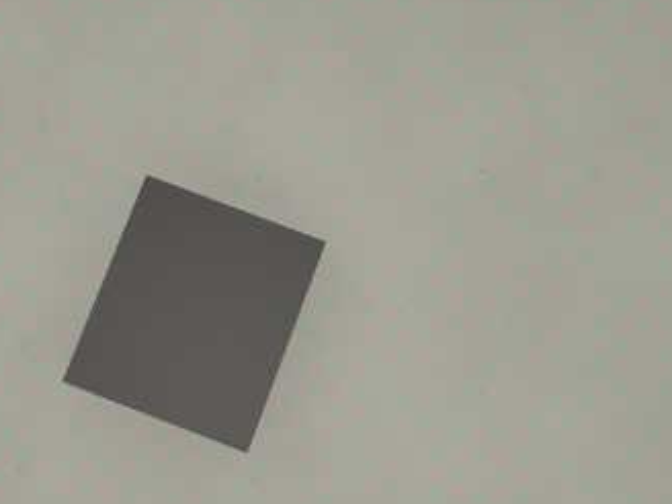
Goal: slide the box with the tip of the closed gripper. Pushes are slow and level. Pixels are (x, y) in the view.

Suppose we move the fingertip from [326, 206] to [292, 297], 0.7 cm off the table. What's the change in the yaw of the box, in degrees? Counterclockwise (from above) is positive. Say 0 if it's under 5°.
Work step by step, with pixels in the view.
In the view, it goes mostly down.
The center of mass is at [196, 314].
The push's line passes right of the center of mass.
Pushing down, right of the center of mass, turns it clockwise.
Answer: -12
